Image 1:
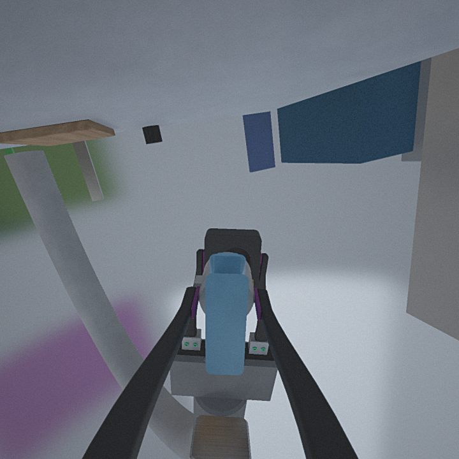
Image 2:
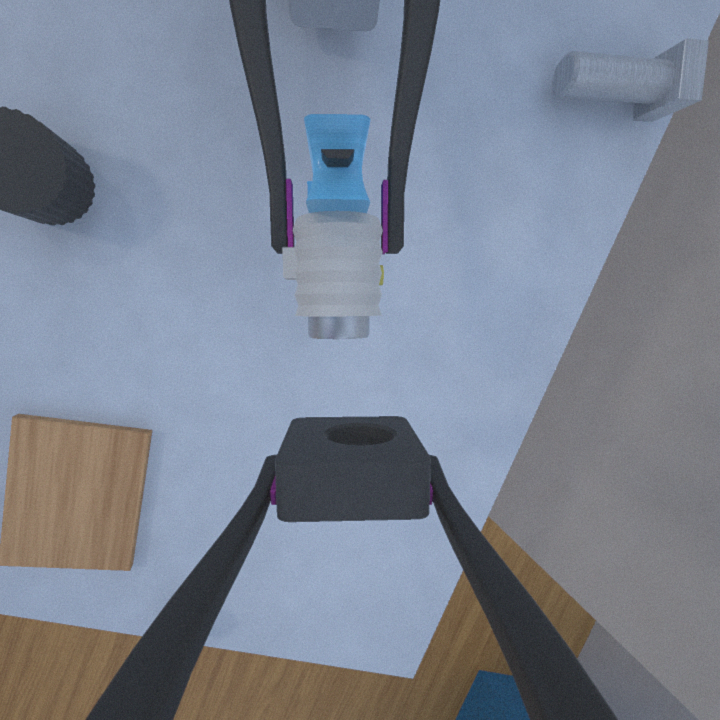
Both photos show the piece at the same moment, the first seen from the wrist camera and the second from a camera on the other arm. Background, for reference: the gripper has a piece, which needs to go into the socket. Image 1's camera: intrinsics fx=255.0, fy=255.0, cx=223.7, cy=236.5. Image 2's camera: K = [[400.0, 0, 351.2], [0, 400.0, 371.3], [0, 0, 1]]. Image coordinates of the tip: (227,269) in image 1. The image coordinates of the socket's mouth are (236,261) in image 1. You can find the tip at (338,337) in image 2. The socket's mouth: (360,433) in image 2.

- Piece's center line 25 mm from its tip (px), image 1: (226,289)
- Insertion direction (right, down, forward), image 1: [0.02, -0.31, 0.95]
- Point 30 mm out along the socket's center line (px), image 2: (360,338)
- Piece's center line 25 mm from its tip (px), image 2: (338,258)
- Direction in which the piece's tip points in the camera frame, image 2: [0.01, 0.99, 0.15]
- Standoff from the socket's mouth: 30 mm
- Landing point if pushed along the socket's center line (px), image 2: (339,426)
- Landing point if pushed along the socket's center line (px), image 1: (227,251)
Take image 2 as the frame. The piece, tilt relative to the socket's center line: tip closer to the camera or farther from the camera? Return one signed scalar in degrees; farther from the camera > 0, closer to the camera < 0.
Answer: 0
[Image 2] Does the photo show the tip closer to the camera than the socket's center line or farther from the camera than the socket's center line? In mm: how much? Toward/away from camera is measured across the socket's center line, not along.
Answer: 8 mm farther
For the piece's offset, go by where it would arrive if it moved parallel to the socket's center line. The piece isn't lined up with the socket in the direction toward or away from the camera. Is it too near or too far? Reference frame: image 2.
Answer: Too far
